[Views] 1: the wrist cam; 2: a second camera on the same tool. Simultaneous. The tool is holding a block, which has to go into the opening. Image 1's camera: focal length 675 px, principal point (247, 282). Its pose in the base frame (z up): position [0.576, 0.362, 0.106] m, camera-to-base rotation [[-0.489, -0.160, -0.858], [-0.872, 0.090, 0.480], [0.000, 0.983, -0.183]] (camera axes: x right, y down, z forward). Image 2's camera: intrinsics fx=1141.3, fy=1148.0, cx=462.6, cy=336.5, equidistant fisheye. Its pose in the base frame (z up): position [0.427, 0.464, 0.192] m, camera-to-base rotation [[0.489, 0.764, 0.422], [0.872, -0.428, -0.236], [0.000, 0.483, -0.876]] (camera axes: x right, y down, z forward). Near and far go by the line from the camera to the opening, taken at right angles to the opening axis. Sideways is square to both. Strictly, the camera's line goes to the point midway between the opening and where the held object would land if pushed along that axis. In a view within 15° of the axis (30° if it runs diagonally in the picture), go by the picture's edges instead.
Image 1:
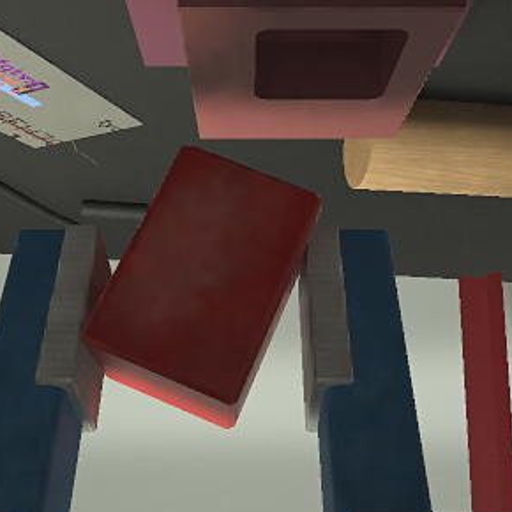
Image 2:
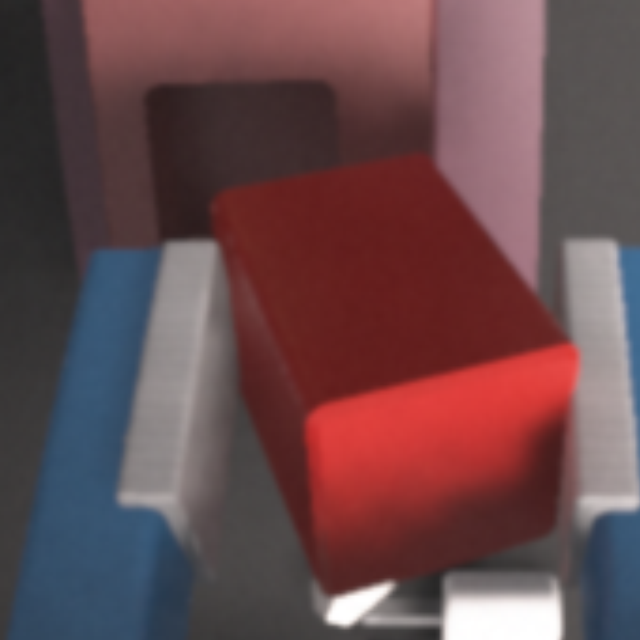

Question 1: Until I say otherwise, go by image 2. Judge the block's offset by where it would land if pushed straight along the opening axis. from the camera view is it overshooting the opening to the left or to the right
to the right
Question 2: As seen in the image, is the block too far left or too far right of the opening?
Too far right
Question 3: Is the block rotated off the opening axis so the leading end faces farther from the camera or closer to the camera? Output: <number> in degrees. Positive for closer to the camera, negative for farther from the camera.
+0.9
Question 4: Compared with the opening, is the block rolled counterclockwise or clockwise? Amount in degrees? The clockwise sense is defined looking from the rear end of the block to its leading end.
0.0°
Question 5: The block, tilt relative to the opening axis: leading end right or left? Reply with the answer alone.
Left
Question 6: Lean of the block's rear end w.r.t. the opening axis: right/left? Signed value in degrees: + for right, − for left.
+25.3
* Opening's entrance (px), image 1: (325, 67)
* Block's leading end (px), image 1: (250, 202)
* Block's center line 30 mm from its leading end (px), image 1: (182, 343)
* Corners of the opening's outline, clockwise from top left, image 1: (255, 29), (412, 29), (381, 99), (254, 99)
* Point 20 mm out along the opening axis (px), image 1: (327, 164)
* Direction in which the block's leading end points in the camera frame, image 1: [0.39, -0.86, 0.34]
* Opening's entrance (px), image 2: (244, 174)
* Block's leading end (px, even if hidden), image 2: (326, 263)
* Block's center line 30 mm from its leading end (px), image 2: (416, 426)
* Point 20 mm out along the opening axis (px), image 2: (217, 231)
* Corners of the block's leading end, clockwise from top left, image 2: (216, 194), (424, 154), (421, 322), (235, 365)
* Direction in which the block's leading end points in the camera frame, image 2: [-0.39, -0.59, 0.71]
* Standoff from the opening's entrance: 28 mm
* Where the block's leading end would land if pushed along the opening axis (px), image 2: (347, 179)
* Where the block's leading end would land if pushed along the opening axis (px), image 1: (249, 65)
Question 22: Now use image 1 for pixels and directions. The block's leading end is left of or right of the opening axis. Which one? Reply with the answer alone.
Left
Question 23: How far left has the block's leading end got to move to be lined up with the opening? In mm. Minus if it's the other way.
-15
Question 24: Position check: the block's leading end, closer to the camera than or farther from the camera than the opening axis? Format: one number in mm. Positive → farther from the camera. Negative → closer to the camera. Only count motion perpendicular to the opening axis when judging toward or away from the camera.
-2
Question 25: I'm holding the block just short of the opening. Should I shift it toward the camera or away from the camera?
I should shift it away from the camera.
